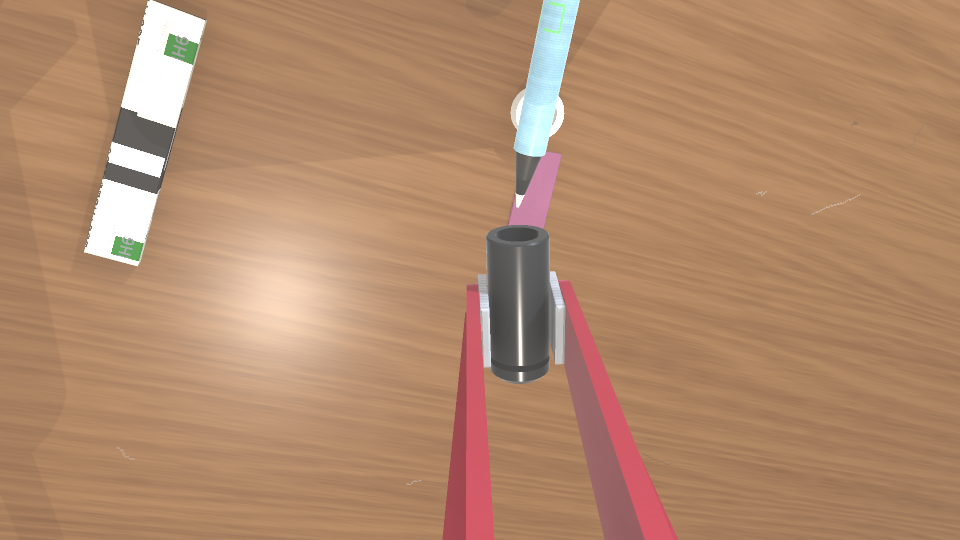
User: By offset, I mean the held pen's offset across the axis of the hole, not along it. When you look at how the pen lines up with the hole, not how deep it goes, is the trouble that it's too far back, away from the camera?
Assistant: Yes
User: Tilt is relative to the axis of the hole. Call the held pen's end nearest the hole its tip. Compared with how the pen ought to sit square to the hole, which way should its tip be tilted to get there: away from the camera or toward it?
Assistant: Toward it
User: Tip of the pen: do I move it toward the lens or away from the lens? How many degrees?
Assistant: Toward the lens, 5°
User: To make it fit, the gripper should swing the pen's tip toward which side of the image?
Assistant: Right
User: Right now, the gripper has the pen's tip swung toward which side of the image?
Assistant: Left
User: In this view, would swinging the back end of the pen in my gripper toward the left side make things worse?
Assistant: No
